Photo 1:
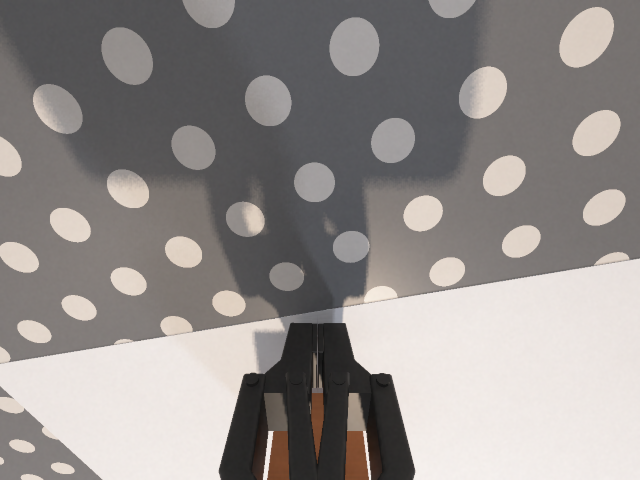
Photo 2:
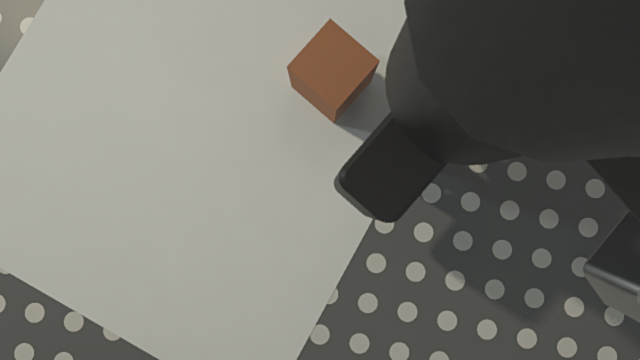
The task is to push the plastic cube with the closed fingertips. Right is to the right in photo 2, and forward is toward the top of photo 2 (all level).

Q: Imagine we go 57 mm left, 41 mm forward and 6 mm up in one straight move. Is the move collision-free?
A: No.
